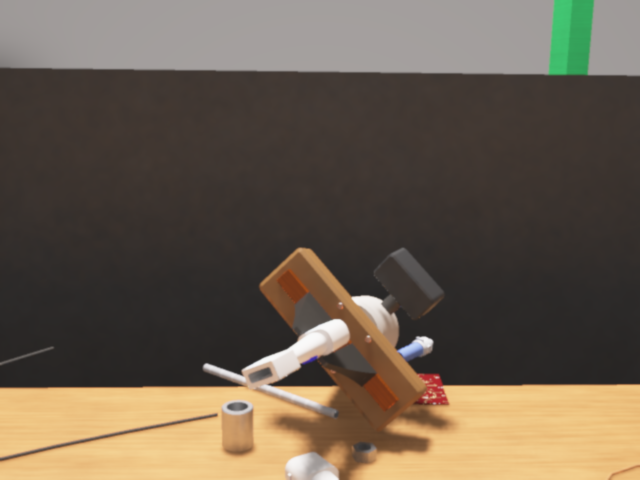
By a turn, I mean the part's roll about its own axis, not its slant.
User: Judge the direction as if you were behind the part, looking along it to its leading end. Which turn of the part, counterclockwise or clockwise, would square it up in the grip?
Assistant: clockwise

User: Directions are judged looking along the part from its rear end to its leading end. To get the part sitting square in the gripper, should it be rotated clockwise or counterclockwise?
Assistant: clockwise

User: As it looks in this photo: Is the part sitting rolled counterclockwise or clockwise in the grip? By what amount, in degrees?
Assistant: clockwise, 20 degrees
